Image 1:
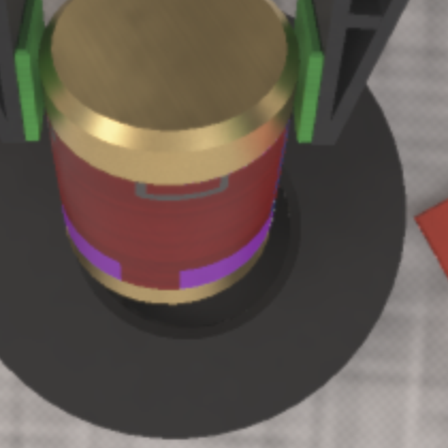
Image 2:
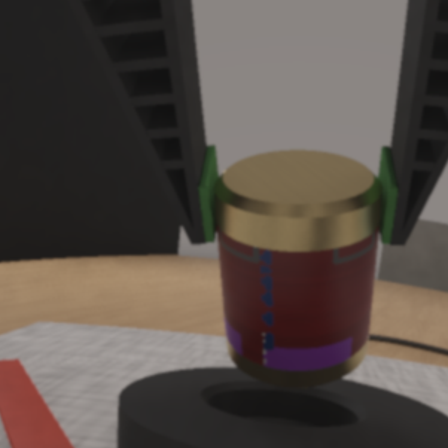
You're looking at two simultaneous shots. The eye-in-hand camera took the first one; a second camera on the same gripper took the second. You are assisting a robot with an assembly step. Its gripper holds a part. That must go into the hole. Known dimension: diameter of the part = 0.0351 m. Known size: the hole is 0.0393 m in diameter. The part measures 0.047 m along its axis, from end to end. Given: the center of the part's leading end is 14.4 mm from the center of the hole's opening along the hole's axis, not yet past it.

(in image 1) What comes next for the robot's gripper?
Swing the part's tail end 6° to the left and 28° toward the bottom of the picture, pivoting on its leading end. Move the part 1.6 mm to the right. Then push it straight in.
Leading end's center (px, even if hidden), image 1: [168, 219]
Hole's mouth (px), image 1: [185, 226]
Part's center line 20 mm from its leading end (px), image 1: [168, 153]
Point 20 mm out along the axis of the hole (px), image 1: [173, 220]
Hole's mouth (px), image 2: [284, 401]
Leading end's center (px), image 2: [297, 347]
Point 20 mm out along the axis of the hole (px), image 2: [293, 324]
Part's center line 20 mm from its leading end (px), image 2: [297, 279]
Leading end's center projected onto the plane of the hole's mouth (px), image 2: [290, 402]
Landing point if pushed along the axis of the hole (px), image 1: [177, 224]

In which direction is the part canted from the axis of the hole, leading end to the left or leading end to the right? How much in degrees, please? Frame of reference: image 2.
6° right

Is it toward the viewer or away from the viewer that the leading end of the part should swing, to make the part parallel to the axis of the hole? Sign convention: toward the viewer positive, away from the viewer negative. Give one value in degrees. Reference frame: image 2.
29

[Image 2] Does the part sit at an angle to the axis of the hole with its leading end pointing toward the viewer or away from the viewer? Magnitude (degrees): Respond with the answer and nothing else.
29° away
